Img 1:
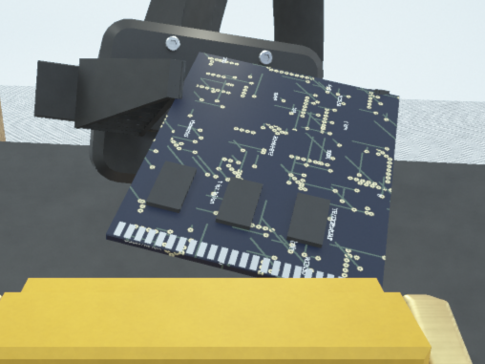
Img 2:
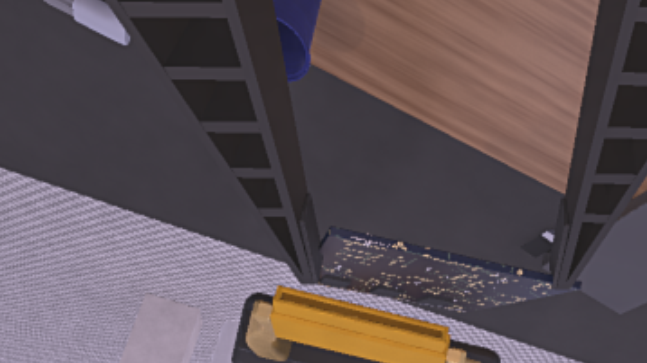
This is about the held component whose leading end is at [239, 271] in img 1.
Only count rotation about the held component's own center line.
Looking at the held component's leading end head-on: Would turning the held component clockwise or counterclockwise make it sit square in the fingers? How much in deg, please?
clockwise, 7 degrees

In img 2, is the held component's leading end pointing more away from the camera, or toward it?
away

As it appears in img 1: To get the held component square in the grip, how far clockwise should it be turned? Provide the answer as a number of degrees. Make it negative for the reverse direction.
7
